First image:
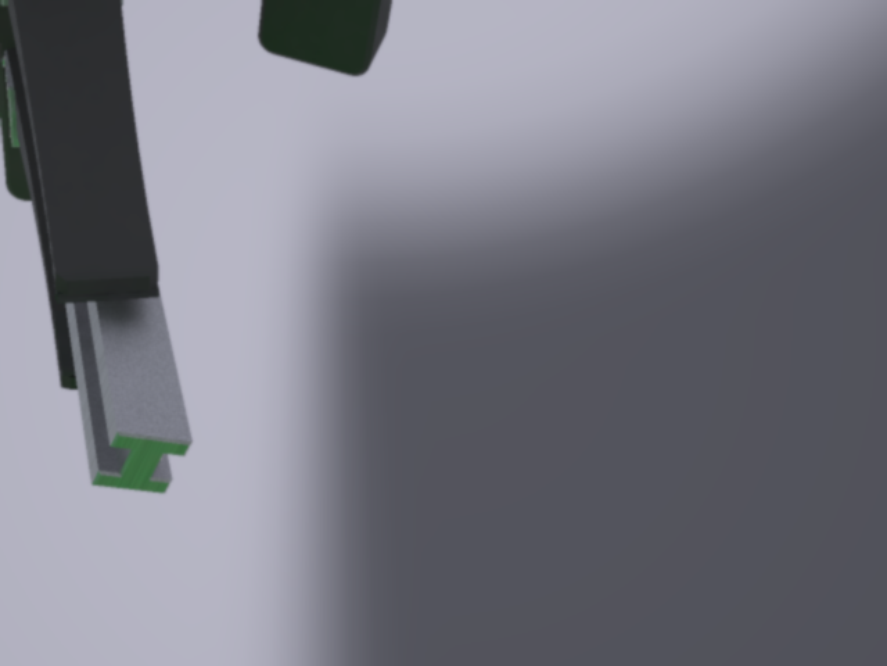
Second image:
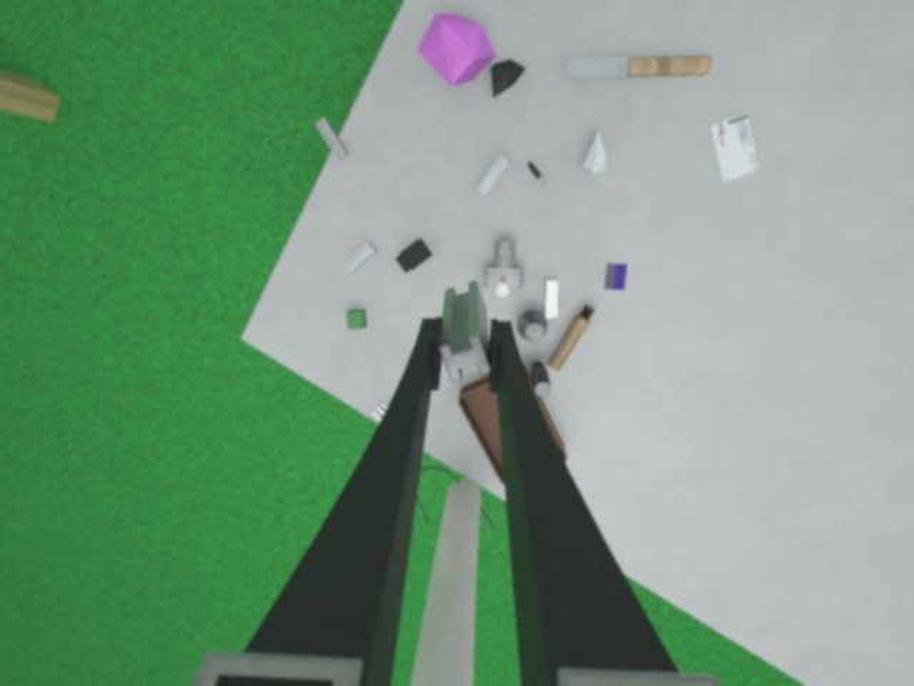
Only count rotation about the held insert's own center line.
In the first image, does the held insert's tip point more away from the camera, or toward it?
toward
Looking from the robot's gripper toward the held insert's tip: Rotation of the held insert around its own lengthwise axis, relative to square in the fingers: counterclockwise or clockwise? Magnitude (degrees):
counterclockwise, 20°
